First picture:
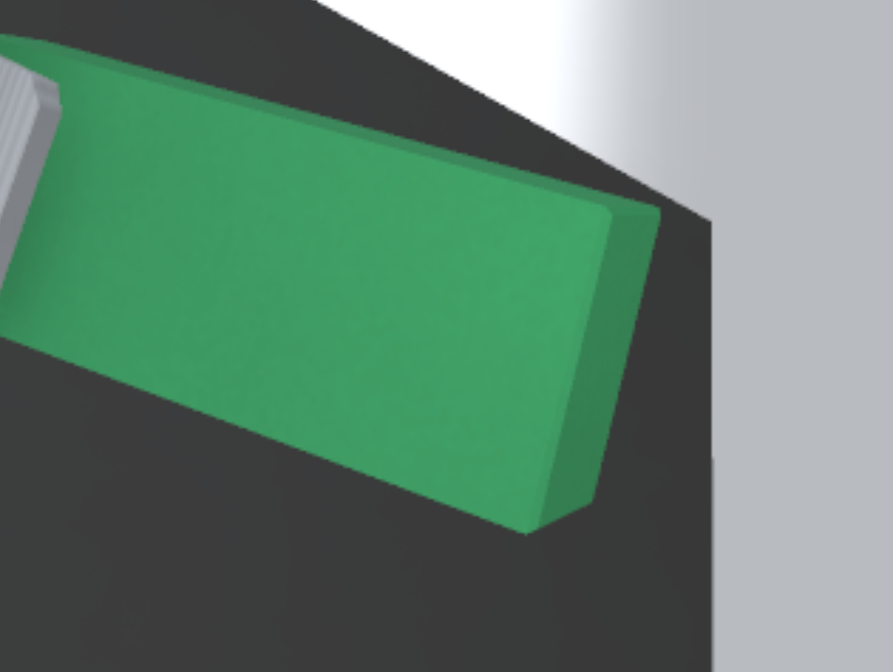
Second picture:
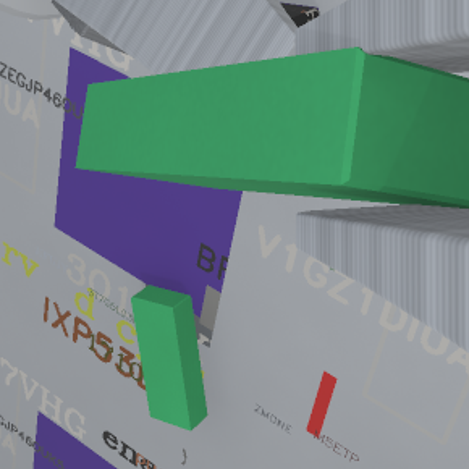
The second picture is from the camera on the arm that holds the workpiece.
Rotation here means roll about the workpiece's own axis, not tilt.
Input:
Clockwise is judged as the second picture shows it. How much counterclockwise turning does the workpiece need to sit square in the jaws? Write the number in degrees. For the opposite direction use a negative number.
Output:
+9
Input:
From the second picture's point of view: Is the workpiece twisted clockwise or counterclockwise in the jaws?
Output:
clockwise
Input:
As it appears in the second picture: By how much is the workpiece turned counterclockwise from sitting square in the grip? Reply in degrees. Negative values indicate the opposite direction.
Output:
-9
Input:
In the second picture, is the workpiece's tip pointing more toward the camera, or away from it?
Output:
away
